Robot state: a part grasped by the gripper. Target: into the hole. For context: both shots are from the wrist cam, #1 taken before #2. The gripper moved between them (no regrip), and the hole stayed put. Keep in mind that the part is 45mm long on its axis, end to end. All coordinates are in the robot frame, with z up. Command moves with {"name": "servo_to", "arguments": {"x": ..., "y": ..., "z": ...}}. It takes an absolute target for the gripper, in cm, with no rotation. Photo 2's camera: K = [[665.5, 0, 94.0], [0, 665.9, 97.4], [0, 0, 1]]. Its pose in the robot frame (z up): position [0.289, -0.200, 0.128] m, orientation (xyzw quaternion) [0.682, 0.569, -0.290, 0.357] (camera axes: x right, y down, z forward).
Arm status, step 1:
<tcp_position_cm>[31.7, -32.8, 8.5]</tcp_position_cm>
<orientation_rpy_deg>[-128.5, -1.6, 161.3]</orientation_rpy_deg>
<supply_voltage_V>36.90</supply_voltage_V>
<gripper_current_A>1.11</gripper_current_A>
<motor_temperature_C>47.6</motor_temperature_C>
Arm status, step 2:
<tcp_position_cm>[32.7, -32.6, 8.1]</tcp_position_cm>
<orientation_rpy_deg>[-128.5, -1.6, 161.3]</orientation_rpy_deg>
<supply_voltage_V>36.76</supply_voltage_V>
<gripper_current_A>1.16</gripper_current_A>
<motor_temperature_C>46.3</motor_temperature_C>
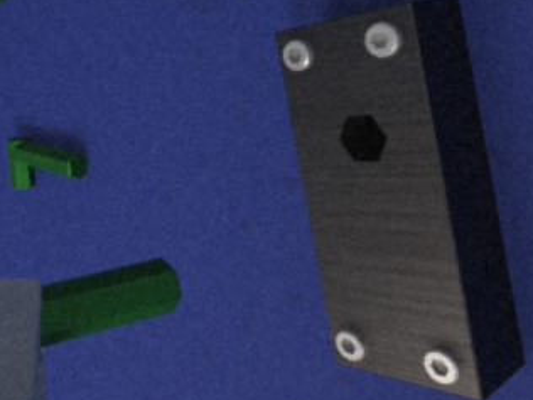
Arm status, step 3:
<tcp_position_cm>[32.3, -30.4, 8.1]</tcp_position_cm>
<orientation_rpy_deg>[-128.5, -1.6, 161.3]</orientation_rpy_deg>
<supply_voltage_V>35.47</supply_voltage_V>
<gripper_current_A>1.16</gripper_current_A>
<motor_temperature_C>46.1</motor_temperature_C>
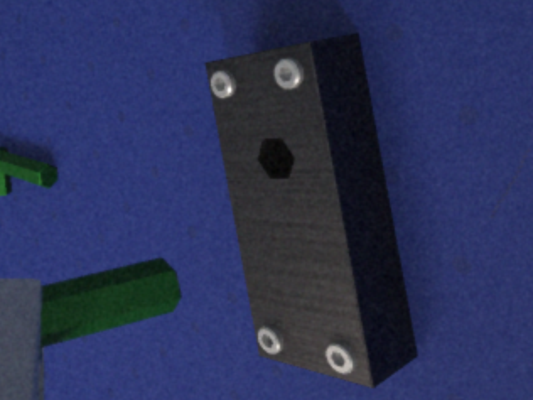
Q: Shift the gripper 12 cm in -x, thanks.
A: {"name": "servo_to", "arguments": {"x": 20.3, "y": -30.4, "z": 8.1}}
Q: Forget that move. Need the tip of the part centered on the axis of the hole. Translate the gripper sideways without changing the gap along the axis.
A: {"name": "servo_to", "arguments": {"x": 30.7, "y": -30.5, "z": 8.1}}
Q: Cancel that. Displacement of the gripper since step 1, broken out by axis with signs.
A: [0.6, 2.4, -0.4]
